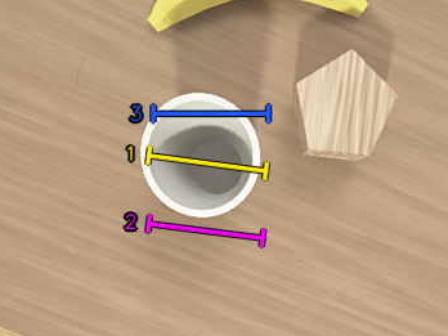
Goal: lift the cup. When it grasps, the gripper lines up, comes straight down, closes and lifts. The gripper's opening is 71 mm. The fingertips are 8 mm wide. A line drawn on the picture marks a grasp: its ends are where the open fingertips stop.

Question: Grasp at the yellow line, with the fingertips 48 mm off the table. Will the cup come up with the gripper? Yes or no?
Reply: Yes
